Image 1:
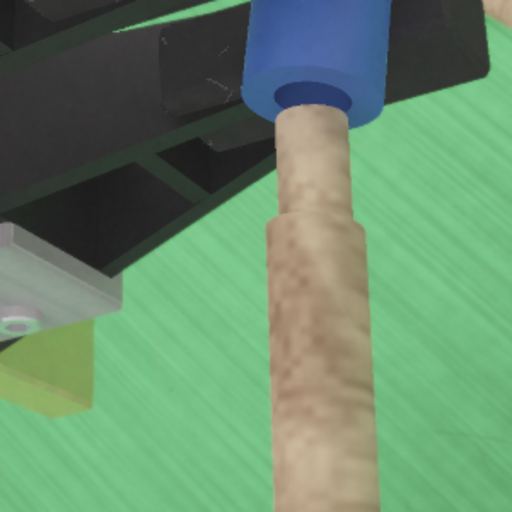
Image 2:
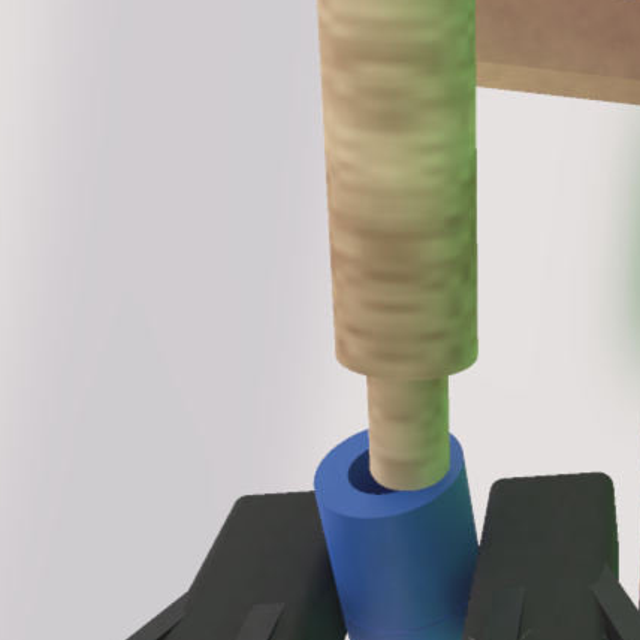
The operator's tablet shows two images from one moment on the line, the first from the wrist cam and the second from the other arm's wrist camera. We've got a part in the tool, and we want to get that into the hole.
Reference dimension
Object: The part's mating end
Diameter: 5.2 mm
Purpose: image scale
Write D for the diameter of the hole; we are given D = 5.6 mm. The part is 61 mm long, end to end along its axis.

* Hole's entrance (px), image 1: (313, 100)
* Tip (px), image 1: (311, 118)
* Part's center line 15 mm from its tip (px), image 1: (320, 317)
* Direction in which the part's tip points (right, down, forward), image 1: [-0.09, -0.95, 0.29]
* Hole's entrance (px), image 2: (389, 467)
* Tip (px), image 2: (410, 468)
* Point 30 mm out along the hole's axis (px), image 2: (306, 50)
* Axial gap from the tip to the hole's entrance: 0.5 mm
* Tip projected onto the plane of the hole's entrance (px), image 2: (411, 474)
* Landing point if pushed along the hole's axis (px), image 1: (312, 111)

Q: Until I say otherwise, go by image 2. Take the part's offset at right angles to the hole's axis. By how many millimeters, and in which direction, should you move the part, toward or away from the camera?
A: 1.3 mm away from the camera

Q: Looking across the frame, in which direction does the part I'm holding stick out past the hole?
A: To the right.

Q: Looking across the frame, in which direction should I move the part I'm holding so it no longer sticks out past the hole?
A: To the left.

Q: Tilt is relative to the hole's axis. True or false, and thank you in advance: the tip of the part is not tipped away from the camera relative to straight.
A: True

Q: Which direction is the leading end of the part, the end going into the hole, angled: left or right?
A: left

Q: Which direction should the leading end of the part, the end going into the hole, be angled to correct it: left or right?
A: right

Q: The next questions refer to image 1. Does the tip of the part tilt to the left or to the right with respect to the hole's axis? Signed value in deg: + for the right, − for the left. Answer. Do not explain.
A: -7.0

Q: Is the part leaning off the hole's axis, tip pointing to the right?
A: No
